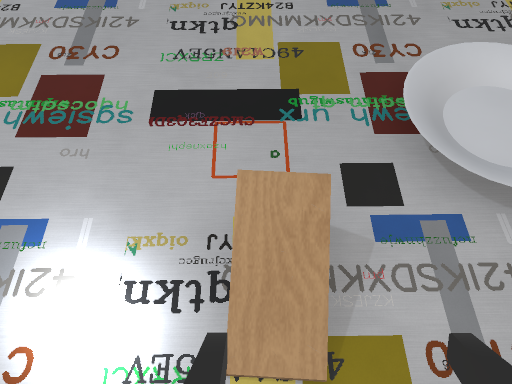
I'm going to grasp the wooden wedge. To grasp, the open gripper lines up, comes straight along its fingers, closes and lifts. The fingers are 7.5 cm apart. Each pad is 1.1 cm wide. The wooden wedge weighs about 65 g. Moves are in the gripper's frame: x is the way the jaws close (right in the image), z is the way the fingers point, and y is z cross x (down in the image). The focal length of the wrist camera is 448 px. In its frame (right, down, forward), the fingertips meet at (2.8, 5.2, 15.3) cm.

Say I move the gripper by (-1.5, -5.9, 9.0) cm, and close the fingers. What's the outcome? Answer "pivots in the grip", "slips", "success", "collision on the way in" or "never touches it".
never touches it

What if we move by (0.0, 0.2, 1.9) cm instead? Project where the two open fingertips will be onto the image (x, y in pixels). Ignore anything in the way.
(230, 322) and (427, 322)

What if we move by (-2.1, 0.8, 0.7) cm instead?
(169, 353) and (379, 353)

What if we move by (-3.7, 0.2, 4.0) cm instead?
(146, 296) and (321, 296)

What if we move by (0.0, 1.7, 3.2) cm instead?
(232, 339) and (412, 339)

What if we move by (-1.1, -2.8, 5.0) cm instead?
(208, 223) and (380, 223)

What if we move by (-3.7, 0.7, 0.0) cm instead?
(120, 363) and (338, 364)

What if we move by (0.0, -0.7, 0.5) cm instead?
(228, 318) and (443, 319)
